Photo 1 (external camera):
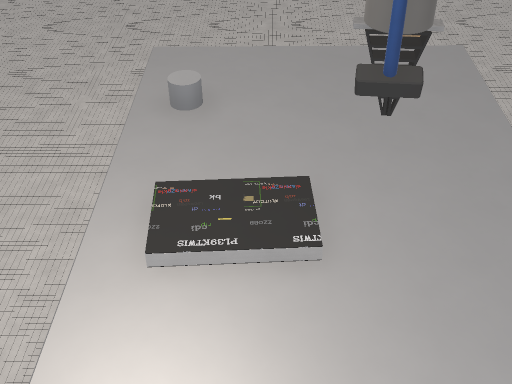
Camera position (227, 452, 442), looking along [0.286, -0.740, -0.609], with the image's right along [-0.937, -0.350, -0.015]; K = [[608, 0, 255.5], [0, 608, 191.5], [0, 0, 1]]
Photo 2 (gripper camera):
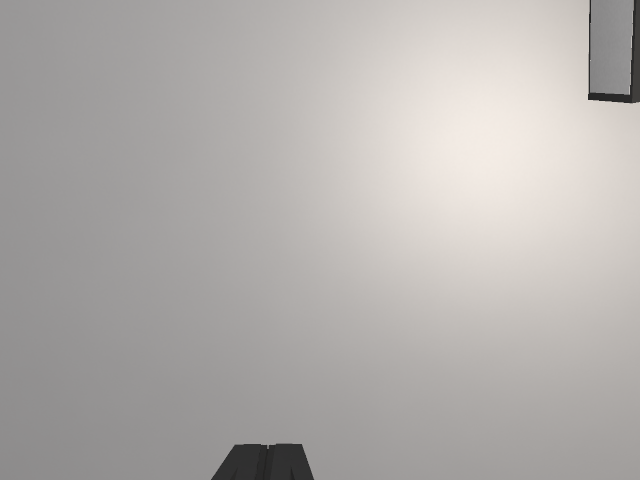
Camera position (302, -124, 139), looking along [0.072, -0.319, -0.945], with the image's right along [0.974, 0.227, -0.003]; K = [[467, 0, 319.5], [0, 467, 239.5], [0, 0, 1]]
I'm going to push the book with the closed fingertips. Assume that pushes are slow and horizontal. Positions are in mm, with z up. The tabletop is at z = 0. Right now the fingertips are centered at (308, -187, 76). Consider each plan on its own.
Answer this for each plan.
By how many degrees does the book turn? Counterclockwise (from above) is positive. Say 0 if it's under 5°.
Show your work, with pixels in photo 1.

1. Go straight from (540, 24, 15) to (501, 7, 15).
Center of mass: (233, 218)
Path: (130, 219) to (169, 217)
The line of the push goes through the center of mass.
That leaves almost no lever to turn it.
Answer: 0

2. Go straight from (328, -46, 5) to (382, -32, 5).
Center of mass: (233, 218)
Path: (334, 229) to (284, 226)
Looking along the push, its line passes 3 mm left of the center of mass.
That leaves almost no lever to turn it.
Answer: 0

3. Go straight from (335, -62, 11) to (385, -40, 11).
Center of mass: (233, 218)
Path: (333, 214) to (283, 216)
Looking along the push, its line passes 2 mm left of the center of mass.
That leaves almost no lever to turn it.
Answer: 0
